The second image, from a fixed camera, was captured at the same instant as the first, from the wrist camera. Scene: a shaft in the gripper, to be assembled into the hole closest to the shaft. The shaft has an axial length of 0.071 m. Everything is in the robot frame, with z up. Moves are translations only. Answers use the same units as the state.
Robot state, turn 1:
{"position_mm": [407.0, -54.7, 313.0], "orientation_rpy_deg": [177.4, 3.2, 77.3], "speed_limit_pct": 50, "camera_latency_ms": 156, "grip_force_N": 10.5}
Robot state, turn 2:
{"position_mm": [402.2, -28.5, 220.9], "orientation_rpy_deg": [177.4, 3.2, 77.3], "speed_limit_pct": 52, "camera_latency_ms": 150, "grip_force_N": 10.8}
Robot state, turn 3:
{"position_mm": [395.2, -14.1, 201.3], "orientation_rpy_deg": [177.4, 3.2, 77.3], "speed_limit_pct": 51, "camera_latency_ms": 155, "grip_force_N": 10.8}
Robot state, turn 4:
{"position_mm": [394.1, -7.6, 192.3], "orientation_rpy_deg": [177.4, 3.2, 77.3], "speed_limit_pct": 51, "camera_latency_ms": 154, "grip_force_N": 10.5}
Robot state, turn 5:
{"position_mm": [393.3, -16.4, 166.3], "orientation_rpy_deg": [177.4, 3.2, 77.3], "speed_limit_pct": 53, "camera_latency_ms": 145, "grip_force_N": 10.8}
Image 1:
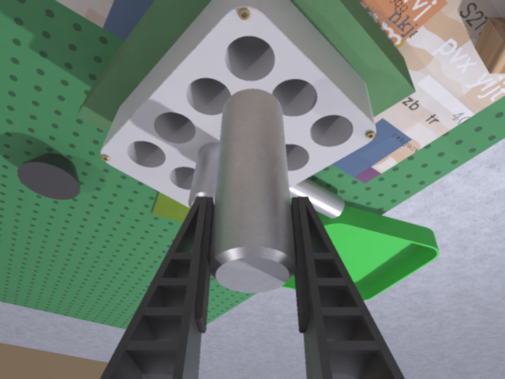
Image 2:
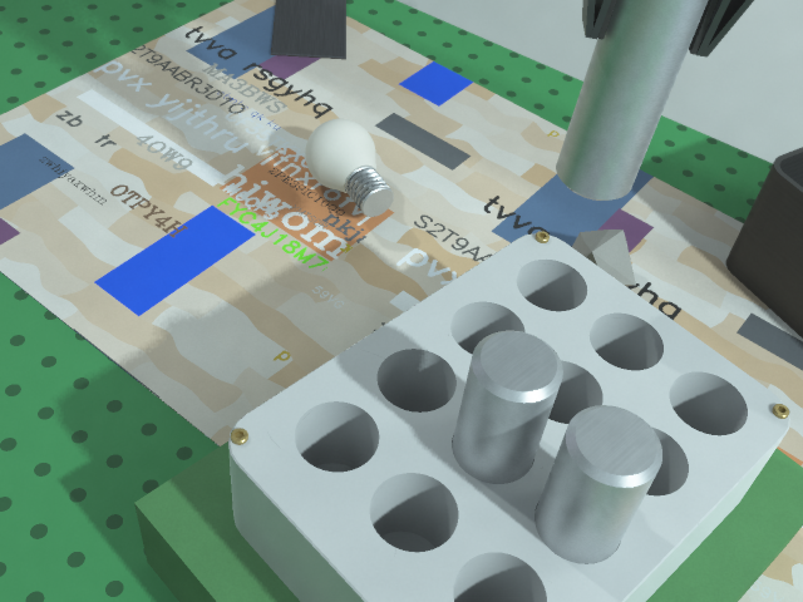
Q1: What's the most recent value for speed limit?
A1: 53%
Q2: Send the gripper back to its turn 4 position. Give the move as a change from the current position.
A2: [0.8, 8.8, 26.0]
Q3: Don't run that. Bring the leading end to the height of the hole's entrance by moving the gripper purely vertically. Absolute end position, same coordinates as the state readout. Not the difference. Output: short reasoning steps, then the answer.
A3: Now at [393.3, -16.4, 166.3]
Move by [0.0, 0.0, -42.1]
x: 393.3 + 0.0 = 393.3
y: -16.4 + 0.0 = -16.4
z: 166.3 - 42.1 = 124.2
Answer: [393.3, -16.4, 124.2]
